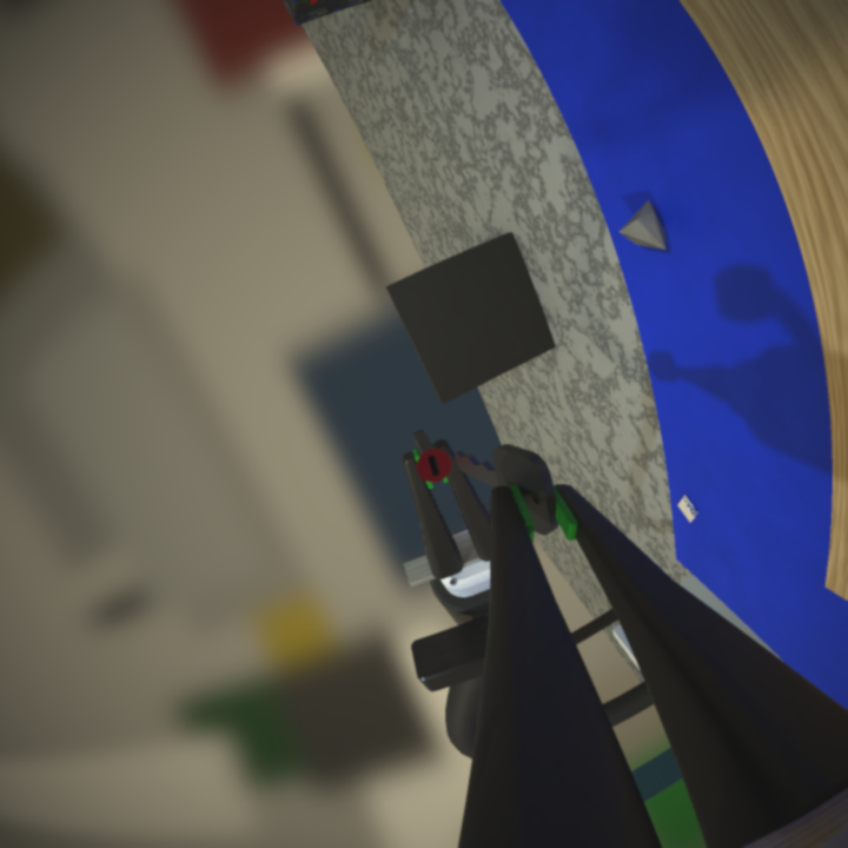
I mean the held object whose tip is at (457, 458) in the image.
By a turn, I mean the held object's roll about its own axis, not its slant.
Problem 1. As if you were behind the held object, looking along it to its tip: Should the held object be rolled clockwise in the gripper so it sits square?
Yes
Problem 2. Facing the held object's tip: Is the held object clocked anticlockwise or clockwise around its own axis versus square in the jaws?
Clockwise
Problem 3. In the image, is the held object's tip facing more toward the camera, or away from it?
Away
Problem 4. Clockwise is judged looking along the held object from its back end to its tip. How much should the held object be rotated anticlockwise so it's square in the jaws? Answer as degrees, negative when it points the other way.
-16
